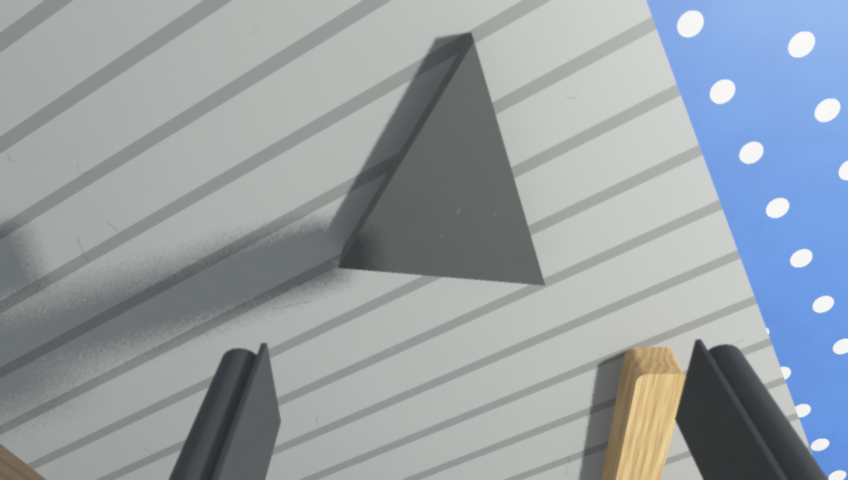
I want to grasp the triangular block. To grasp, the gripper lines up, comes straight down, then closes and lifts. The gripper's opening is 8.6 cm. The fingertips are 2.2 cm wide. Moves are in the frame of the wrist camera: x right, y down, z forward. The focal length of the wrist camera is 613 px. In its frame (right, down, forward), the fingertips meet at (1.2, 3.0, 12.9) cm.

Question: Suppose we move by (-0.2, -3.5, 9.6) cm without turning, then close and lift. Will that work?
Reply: Yes.

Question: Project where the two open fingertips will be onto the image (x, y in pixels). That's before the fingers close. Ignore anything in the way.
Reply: (333, 226) and (568, 224)

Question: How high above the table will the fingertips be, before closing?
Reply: 0.5 cm
